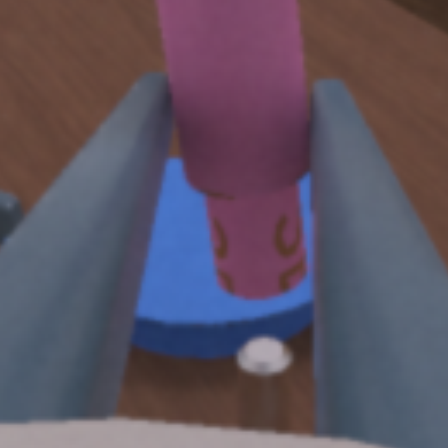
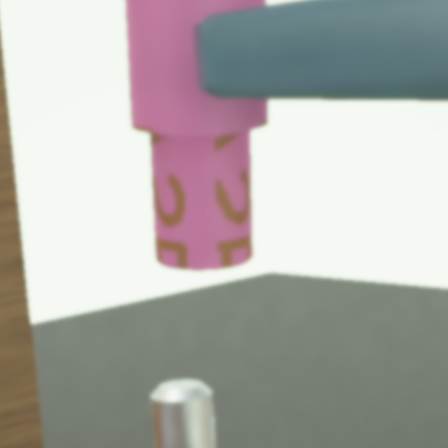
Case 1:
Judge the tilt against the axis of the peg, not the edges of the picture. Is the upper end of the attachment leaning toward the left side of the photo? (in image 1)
Yes
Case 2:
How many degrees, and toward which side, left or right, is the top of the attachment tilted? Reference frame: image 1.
6 degrees, left
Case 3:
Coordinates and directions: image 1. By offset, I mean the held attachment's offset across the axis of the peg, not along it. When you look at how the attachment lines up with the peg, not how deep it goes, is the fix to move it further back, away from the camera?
Yes
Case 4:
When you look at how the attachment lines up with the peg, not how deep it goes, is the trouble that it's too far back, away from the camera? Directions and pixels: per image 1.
No
